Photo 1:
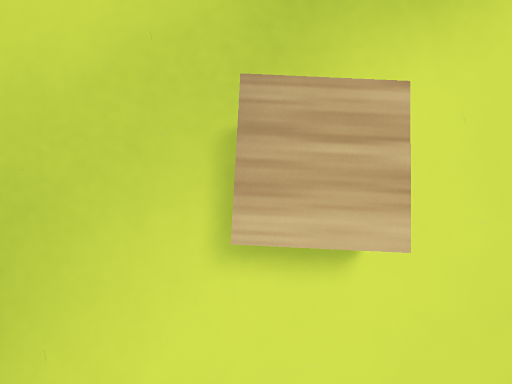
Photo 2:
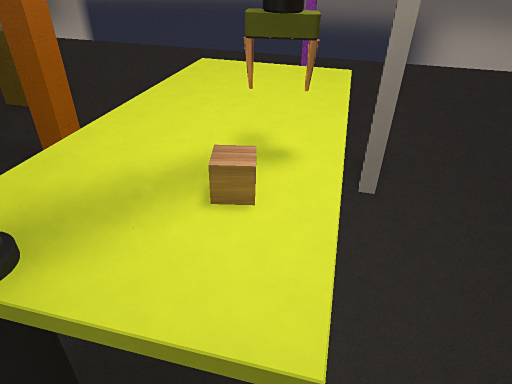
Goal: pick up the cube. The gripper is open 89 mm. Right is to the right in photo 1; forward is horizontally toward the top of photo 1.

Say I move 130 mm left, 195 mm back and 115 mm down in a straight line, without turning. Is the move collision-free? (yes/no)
no
